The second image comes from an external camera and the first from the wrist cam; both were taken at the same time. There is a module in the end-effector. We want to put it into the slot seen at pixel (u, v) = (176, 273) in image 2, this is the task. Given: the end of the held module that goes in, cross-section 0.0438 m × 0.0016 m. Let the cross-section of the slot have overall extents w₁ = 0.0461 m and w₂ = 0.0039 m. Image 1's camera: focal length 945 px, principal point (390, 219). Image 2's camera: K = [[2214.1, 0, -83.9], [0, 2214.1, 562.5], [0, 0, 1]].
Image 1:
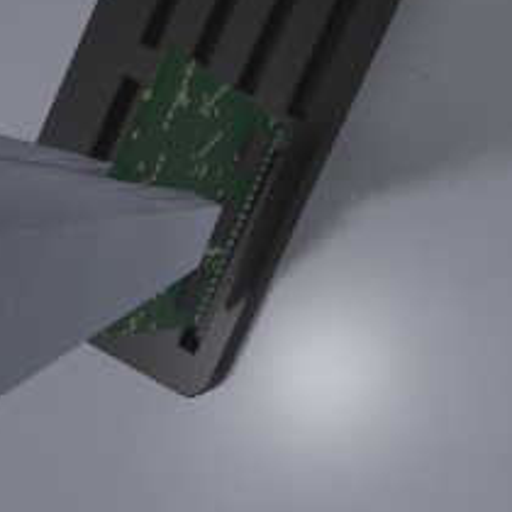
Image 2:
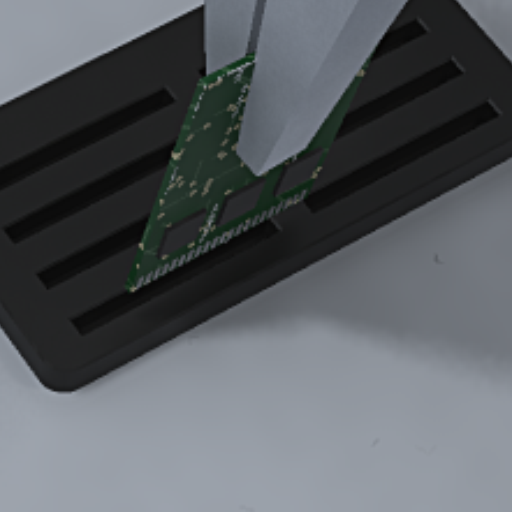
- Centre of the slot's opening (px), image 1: (231, 250)
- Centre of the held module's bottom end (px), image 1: (238, 224)
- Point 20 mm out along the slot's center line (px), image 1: (191, 254)
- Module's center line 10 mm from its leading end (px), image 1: (222, 220)
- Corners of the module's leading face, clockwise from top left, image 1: (277, 124), (284, 127), (198, 325), (191, 322)
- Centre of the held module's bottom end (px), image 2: (216, 242)
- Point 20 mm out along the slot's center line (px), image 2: (190, 215)
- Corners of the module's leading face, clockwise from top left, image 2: (125, 286), (300, 192), (305, 198), (130, 293)
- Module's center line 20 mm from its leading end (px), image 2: (243, 178)
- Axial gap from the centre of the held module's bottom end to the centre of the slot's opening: 7.7 mm
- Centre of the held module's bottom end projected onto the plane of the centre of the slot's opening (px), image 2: (211, 264)
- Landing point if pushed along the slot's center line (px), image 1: (251, 224)

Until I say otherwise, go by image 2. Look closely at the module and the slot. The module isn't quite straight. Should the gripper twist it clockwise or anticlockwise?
clockwise

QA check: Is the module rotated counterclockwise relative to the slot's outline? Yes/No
Yes

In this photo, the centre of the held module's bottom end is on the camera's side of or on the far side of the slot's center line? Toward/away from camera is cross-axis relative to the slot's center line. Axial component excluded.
Far side

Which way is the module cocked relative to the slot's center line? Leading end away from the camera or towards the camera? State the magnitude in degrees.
Towards, 3.2°

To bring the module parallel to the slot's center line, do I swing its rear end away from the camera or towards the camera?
Towards

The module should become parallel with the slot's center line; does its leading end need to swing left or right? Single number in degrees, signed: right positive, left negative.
5.3

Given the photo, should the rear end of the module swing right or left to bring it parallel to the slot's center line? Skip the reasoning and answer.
Left
